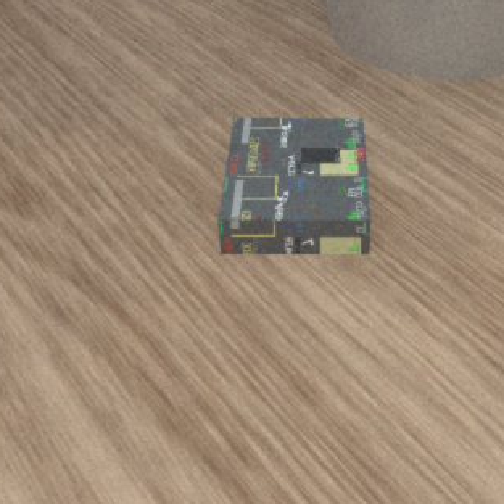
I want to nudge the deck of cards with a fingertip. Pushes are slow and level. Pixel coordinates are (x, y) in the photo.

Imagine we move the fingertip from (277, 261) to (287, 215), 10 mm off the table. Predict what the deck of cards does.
It slides along with almost no turn.
